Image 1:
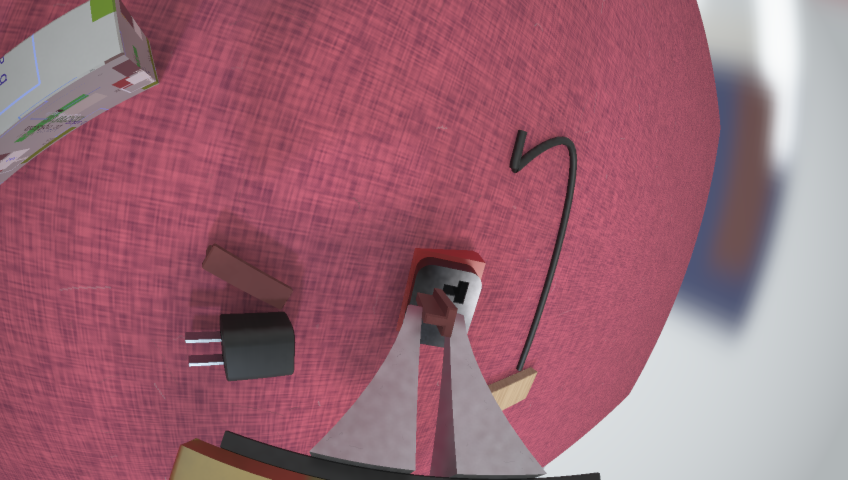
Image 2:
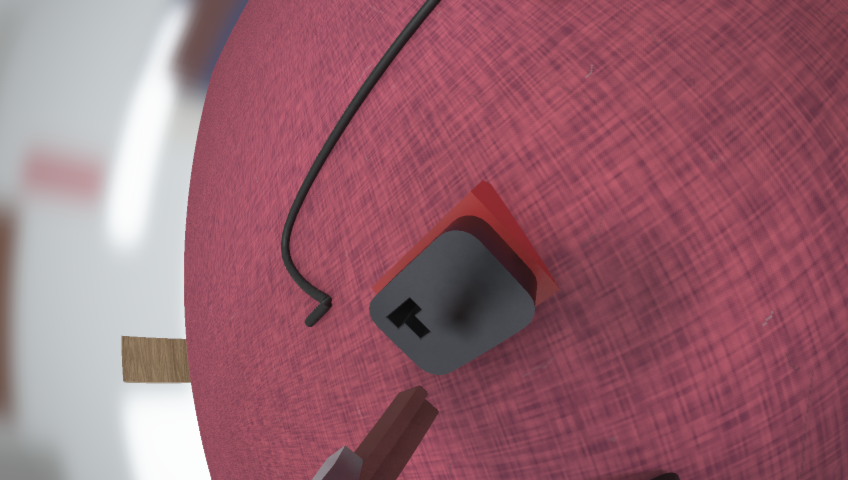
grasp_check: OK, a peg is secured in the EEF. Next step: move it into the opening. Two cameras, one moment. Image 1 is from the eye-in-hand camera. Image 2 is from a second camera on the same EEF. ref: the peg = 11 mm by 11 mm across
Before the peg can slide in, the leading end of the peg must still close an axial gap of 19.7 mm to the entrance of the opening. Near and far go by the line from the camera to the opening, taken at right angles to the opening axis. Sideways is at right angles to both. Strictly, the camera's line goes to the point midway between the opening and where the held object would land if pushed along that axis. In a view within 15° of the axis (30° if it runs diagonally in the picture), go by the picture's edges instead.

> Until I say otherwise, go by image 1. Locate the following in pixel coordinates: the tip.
[427, 297]

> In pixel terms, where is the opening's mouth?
[454, 291]

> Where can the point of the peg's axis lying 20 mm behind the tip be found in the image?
[432, 307]

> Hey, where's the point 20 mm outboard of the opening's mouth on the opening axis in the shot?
[460, 306]

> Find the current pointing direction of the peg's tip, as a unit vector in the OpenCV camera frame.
[-0.09, -0.03, 1.00]

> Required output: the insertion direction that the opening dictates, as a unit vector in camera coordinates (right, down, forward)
[-0.04, -0.23, 0.97]

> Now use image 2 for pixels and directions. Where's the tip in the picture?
[423, 399]

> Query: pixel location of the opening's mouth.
[411, 322]

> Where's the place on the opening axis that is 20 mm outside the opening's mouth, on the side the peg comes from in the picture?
[384, 360]

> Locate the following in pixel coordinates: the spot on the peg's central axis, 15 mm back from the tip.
[396, 439]

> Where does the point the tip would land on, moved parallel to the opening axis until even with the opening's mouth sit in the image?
[443, 358]

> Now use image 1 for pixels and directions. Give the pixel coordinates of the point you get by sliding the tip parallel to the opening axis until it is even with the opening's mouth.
[425, 283]

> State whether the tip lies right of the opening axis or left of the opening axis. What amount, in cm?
1.4 cm left

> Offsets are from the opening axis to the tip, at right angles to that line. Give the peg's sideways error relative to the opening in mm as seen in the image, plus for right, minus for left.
-14 mm

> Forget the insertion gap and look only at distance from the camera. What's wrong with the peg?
Too close to the camera.

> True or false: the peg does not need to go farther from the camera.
False

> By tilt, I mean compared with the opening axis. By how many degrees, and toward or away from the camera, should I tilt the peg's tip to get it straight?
10.7 degrees, toward the camera.

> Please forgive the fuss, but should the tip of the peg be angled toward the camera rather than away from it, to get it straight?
Yes

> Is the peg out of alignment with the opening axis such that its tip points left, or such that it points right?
Left

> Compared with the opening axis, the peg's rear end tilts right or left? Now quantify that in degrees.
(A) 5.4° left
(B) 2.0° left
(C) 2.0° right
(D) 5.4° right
D
